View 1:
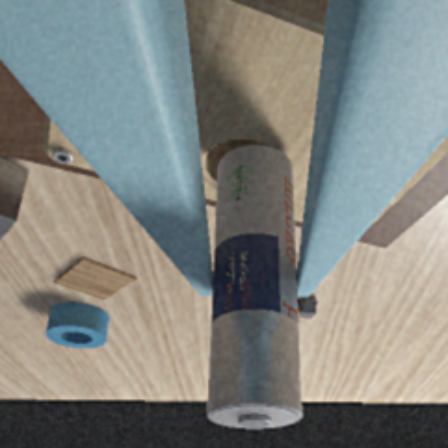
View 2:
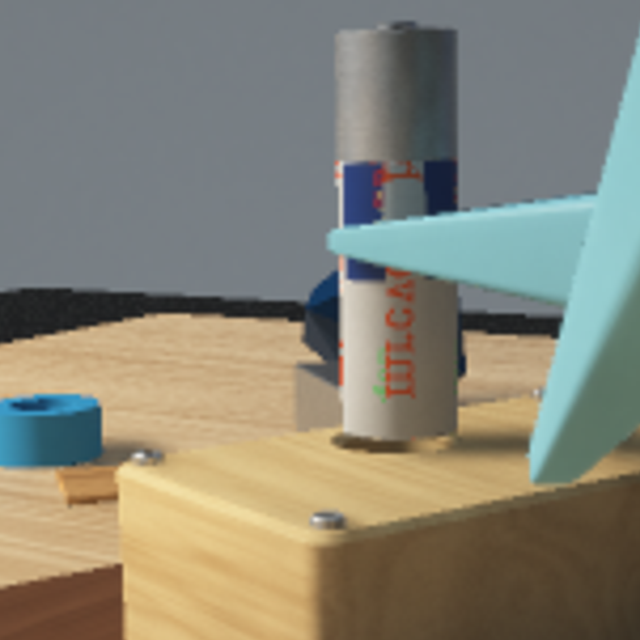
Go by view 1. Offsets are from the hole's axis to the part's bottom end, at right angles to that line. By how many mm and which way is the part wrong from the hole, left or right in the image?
3.6 mm right
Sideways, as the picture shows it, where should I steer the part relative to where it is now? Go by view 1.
Further left
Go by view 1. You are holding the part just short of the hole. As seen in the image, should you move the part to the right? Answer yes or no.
No
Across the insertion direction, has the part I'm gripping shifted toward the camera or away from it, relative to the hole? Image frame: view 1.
It has shifted toward the camera.
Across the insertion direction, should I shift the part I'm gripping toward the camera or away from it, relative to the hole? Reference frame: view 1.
I should shift it away from the camera.
